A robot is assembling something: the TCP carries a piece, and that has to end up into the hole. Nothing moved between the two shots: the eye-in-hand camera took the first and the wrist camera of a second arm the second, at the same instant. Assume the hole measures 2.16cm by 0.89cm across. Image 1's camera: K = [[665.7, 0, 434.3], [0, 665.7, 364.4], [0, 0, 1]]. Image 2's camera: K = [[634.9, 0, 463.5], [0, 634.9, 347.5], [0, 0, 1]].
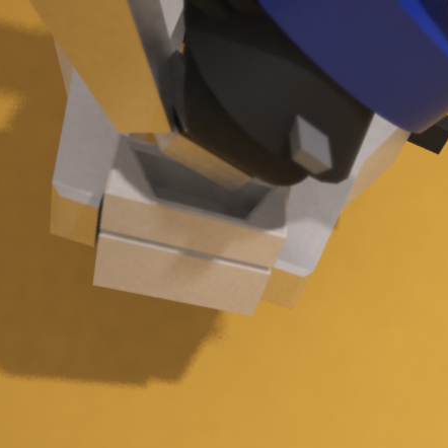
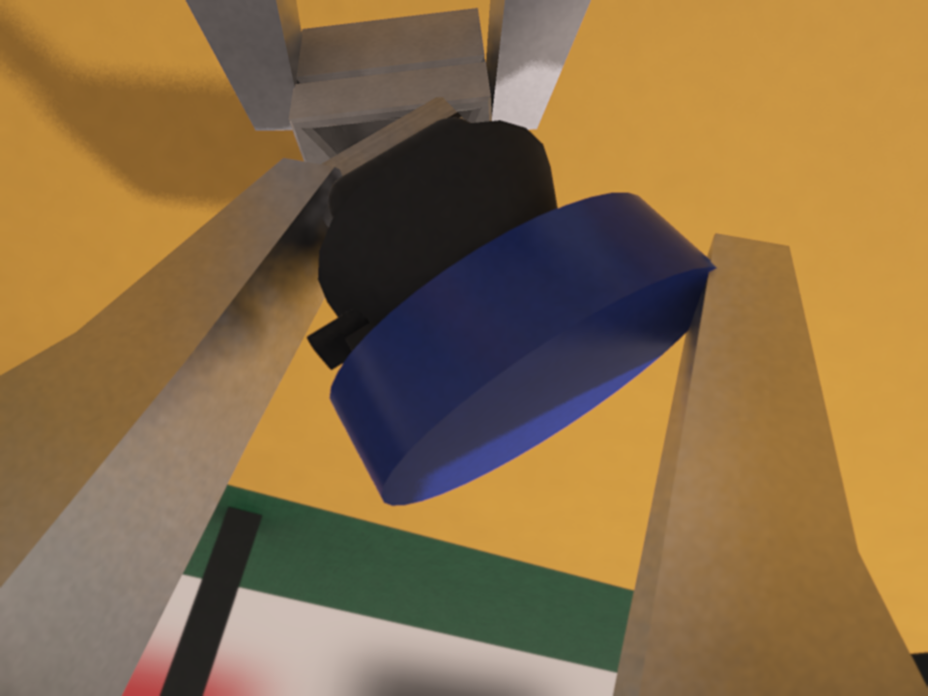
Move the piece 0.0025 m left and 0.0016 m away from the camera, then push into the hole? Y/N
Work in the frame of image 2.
No. That move goes the wrong way. Tilt the piece's back end 26° left and 5° away from the camera, pivoting on its tip. Twist it 8° clockwise, as seen from its back end. Move the piece 0.0025 m right and 0.0016 m away from the camera. Then guide it straight in.
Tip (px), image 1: (197, 152)
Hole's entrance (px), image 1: (204, 185)
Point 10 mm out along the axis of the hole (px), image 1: (218, 136)
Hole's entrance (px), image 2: (397, 150)
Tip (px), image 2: (379, 160)
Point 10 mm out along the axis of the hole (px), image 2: (398, 200)
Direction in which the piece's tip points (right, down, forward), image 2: [-0.50, -0.70, 0.51]
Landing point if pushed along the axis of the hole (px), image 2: (379, 139)
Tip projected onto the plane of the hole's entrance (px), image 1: (191, 172)
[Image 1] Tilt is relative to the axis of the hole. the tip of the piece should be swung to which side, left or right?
right
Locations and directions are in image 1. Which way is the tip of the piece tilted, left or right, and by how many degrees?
Left, 26 degrees
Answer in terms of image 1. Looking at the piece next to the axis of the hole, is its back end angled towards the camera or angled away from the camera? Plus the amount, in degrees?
Away, 2°
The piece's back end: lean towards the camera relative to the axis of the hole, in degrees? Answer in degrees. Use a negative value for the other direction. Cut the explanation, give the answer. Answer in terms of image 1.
-2
